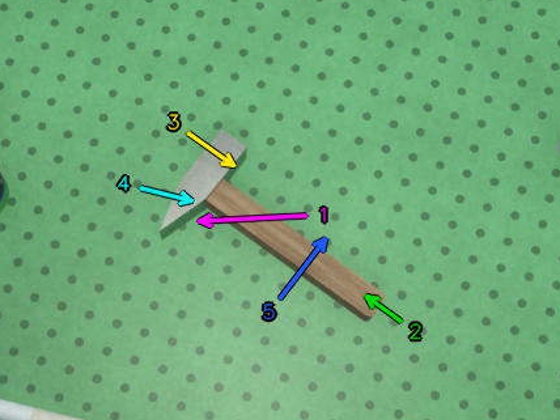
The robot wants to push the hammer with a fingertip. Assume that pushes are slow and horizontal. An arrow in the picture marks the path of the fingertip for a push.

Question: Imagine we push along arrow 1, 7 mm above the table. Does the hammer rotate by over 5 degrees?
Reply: Yes.
